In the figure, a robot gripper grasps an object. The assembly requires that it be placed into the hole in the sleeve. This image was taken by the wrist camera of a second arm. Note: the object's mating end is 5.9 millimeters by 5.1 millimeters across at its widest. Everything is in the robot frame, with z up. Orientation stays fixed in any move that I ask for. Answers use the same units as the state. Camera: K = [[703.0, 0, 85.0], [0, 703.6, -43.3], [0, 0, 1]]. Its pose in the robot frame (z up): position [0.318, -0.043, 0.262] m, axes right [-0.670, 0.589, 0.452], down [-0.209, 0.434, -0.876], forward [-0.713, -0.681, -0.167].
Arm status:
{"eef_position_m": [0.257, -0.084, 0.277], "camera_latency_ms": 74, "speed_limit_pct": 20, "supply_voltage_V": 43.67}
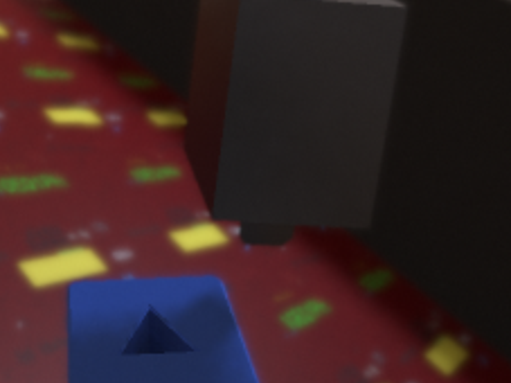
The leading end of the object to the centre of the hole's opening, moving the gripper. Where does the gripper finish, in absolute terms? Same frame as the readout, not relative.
[0.270, -0.083, 0.268]
